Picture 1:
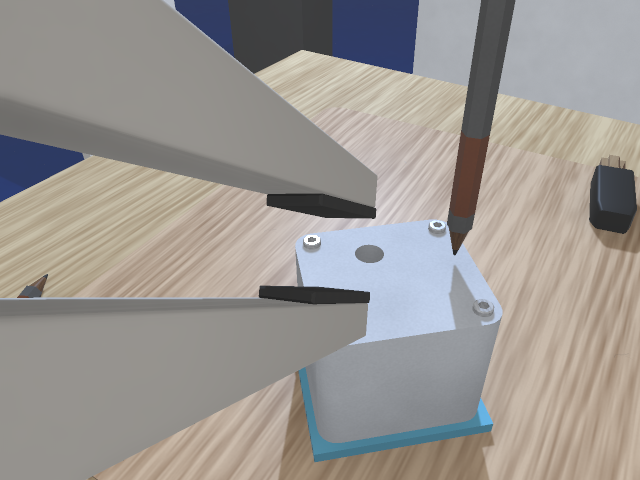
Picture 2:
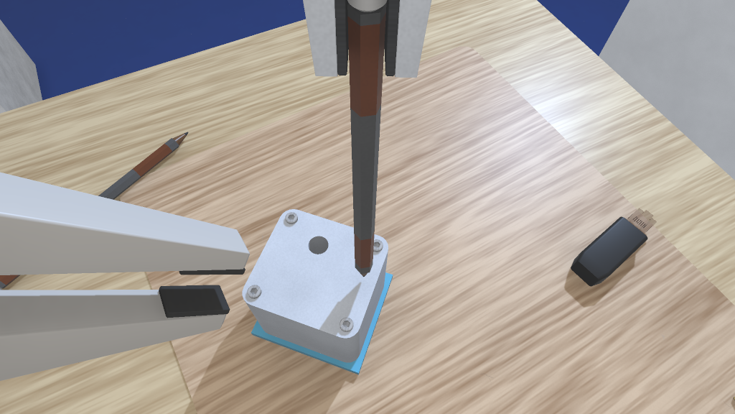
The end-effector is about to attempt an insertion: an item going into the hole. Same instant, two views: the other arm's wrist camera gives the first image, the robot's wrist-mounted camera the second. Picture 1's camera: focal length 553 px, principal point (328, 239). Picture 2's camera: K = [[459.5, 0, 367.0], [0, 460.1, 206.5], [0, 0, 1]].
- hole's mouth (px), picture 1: (369, 253)
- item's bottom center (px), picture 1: (454, 254)
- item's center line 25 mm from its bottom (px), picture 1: (466, 184)
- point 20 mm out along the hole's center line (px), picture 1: (372, 200)
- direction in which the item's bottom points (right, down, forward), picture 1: [0.01, 0.79, 0.61]
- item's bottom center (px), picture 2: (363, 276)
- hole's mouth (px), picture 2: (318, 245)
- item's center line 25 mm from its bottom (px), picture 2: (364, 250)
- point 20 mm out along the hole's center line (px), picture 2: (314, 223)
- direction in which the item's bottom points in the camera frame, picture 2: [-0.01, 0.51, 0.86]
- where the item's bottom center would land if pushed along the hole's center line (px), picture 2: (363, 278)
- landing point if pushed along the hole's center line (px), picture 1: (453, 260)

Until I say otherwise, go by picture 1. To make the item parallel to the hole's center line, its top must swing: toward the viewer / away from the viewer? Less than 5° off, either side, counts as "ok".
ok
